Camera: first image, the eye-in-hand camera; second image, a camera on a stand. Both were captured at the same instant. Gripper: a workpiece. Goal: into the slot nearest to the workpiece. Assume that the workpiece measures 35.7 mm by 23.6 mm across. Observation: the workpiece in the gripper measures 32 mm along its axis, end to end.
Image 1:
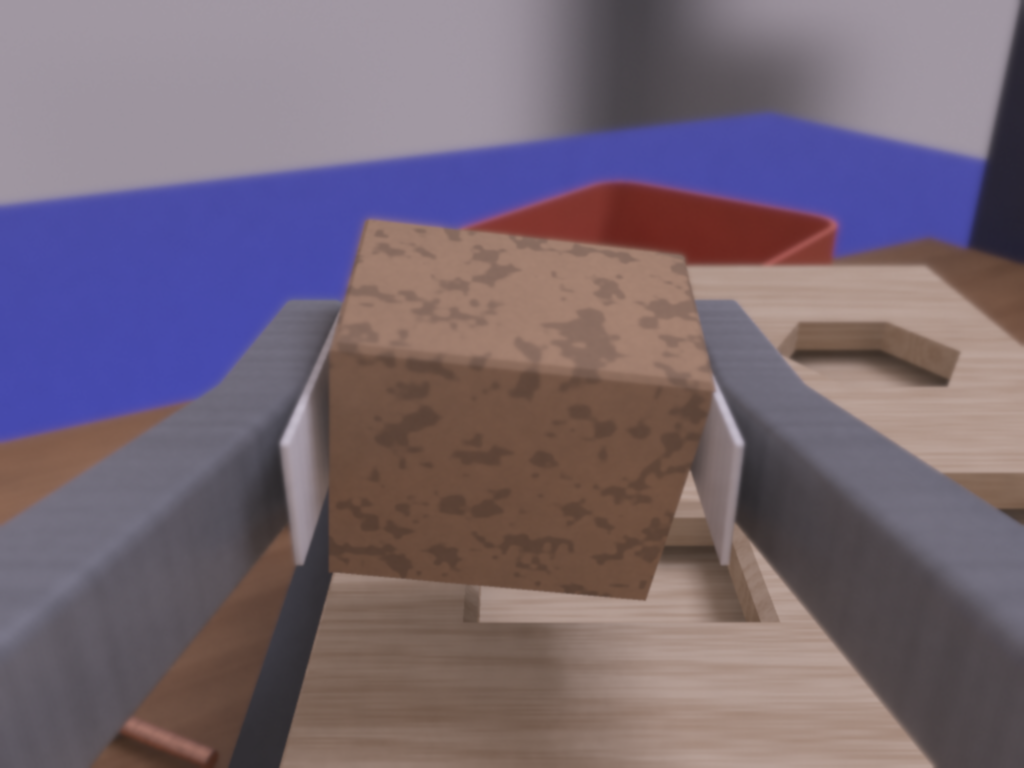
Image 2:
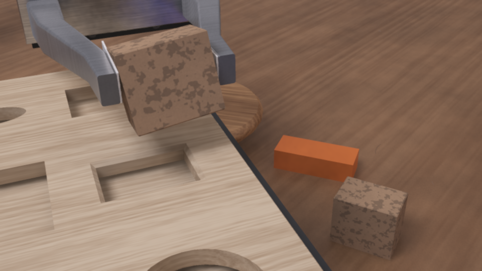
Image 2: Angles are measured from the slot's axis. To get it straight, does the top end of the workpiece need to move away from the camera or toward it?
Toward
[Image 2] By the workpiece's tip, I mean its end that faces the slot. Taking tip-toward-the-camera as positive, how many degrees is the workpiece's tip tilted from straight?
12 degrees
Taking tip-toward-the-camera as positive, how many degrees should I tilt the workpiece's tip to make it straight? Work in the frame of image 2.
-12 degrees
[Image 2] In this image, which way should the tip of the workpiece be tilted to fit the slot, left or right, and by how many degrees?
Left, 10 degrees
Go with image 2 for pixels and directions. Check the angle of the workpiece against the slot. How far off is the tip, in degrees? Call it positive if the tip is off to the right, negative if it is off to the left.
+10°
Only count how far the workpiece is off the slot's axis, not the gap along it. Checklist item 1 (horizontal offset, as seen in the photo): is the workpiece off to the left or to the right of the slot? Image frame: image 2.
Right
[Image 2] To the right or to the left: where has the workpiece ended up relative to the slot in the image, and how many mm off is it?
To the right, 14 mm
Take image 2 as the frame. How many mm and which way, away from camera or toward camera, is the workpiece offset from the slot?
15 mm away from the camera.
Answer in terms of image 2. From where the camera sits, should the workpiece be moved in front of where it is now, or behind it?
in front
